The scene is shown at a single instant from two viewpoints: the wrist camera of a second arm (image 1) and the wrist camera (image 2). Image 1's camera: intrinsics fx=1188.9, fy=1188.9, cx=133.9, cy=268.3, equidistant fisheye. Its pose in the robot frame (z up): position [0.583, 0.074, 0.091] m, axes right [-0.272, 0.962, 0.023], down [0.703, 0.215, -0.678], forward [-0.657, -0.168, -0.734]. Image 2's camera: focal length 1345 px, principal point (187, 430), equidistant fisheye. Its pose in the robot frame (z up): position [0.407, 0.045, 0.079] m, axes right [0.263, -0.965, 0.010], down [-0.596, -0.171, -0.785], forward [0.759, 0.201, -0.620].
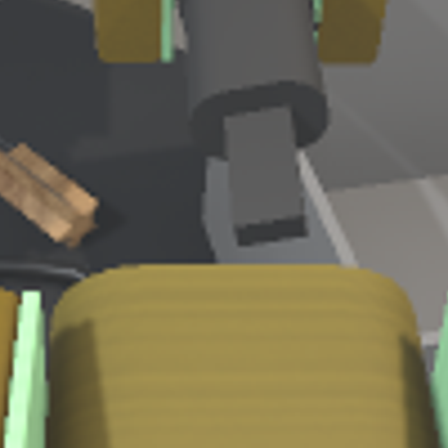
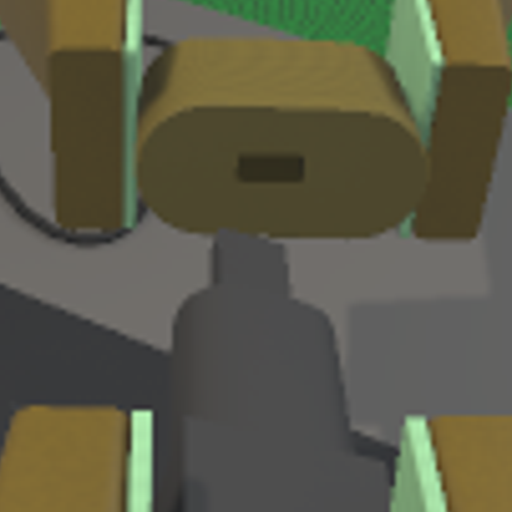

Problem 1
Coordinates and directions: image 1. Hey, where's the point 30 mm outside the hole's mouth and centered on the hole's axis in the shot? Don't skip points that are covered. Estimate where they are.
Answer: (229, 82)
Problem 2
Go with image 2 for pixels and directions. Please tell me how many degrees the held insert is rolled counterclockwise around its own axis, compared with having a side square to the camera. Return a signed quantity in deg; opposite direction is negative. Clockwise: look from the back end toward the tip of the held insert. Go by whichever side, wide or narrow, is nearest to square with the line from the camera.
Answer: -21
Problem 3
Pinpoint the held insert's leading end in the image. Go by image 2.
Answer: (247, 247)
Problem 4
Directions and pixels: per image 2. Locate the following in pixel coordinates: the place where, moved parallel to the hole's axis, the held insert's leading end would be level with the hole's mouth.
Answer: (241, 186)
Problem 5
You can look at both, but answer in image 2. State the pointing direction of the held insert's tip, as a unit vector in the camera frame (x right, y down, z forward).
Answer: [0.00, -0.62, 0.79]
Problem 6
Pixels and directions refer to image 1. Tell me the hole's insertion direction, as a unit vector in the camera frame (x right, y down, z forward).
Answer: [0.00, 0.74, -0.68]
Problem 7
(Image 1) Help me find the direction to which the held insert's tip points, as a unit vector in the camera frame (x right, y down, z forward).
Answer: [-0.01, 0.74, -0.68]
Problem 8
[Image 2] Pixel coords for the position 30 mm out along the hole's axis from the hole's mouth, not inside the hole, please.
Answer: (293, 341)
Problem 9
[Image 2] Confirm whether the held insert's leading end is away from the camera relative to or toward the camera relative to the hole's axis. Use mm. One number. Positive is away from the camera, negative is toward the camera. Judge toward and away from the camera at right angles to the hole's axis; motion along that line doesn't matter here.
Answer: 2
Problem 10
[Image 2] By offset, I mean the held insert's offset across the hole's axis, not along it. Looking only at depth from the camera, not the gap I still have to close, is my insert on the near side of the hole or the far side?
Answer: It's on the far side.
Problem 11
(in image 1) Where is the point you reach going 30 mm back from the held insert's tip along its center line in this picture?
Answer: (248, 28)
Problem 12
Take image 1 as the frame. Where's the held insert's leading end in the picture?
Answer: (270, 231)
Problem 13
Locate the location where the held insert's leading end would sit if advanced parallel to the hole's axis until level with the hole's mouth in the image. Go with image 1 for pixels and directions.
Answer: (282, 337)
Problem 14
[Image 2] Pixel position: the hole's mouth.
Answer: (270, 168)
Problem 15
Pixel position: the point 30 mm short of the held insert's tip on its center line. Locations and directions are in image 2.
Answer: (263, 457)
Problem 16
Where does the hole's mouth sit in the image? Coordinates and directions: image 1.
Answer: (250, 321)
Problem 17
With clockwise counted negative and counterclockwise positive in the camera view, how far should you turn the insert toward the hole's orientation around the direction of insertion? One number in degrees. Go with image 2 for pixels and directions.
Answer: +14°
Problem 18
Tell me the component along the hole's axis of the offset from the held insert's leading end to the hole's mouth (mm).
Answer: 12 mm
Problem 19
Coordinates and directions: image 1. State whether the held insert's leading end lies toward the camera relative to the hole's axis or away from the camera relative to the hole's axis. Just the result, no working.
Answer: Away
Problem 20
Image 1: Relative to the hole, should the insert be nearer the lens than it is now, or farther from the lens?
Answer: Nearer
